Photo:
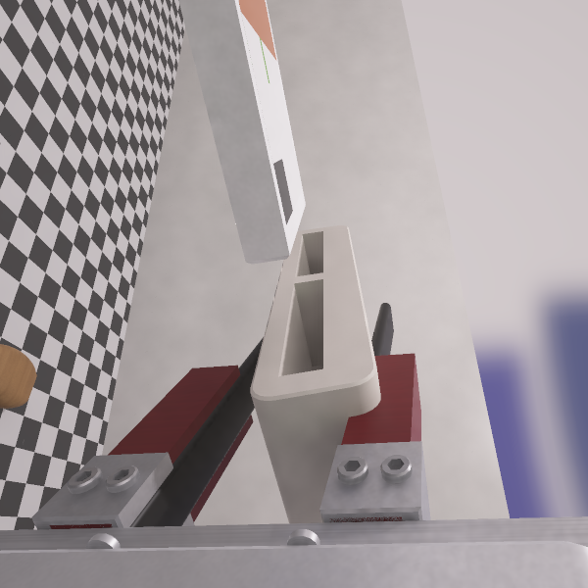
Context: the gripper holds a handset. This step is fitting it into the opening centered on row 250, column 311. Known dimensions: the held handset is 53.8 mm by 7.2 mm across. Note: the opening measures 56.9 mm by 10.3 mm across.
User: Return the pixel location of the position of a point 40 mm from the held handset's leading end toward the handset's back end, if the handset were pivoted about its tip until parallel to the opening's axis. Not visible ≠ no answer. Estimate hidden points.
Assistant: [238, 17]
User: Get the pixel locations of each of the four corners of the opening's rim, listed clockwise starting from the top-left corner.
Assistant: [302, 234], [323, 231], [323, 272], [295, 276]
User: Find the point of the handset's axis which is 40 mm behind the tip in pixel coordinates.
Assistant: [239, 20]
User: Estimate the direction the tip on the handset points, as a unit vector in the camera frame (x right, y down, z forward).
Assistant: [0.12, 0.92, 0.37]
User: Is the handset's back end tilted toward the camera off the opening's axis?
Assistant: no
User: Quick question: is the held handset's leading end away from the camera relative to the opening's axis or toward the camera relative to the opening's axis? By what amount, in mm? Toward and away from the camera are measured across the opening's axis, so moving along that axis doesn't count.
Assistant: toward, 81.3 mm
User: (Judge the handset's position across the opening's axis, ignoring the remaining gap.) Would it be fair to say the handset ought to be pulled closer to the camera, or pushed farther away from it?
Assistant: pushed
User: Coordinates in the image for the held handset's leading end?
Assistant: [284, 229]
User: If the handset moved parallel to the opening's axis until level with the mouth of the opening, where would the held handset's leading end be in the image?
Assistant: [309, 348]
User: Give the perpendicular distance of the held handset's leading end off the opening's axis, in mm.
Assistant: 81.5 mm
